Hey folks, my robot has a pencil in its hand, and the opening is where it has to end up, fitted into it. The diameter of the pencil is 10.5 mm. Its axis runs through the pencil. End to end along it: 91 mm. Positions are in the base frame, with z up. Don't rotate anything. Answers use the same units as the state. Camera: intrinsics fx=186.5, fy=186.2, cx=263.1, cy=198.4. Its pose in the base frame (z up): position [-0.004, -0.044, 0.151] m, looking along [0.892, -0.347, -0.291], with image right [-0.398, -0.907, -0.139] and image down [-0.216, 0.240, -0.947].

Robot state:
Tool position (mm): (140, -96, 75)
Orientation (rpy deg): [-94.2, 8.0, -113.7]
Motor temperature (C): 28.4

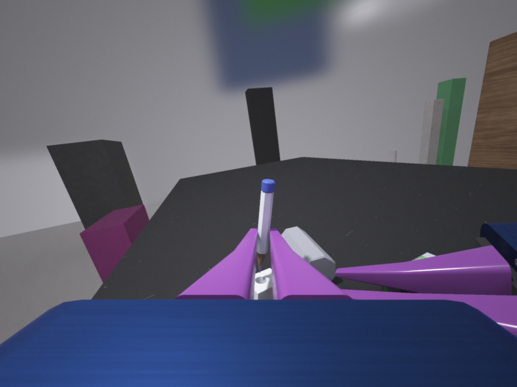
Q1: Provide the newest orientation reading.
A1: [-94.2, 8.0, -113.7]
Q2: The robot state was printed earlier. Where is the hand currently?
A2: (140, -96, 75)
